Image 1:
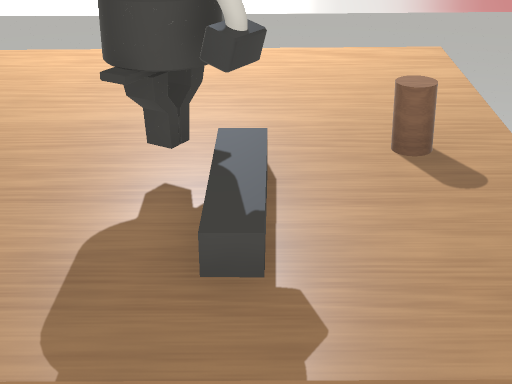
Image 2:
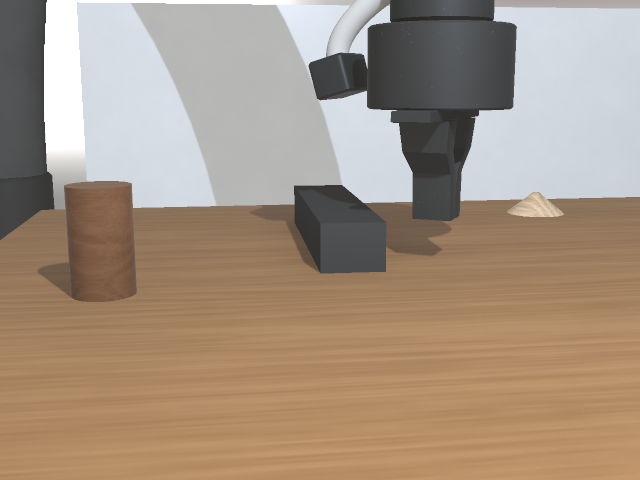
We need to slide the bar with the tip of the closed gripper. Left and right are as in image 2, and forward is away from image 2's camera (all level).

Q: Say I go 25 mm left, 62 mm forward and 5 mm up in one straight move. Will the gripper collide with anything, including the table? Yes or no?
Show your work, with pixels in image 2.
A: Path of the gripper's tip: [436, 217] to [385, 194]
Height above the table: 26 mm to 31 mm
Nothing is in the way.
Answer: No
